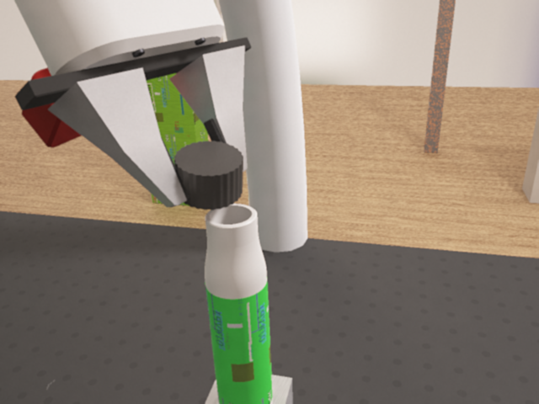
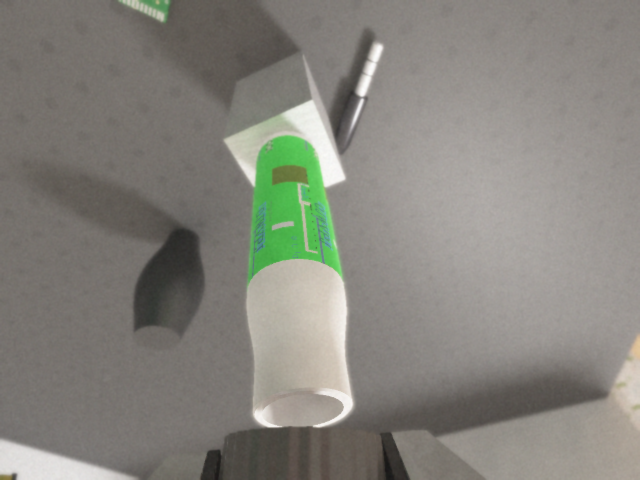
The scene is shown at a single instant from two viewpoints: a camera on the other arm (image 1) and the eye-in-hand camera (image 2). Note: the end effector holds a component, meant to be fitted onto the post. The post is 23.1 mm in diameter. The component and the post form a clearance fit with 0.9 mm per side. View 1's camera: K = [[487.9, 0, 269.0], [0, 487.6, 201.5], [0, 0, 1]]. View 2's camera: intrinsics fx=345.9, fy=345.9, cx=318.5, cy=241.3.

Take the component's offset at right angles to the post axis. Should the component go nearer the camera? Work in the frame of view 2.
No
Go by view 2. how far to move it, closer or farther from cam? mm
farther, 11.2 mm
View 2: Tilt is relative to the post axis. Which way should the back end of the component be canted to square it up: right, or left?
It should be canted right.
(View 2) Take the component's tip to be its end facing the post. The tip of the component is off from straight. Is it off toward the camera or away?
toward
